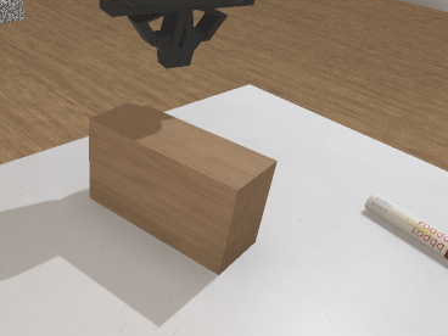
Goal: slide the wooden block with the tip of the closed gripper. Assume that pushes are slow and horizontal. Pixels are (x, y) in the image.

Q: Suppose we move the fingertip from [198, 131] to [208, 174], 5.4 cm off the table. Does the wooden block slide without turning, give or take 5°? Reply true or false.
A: false
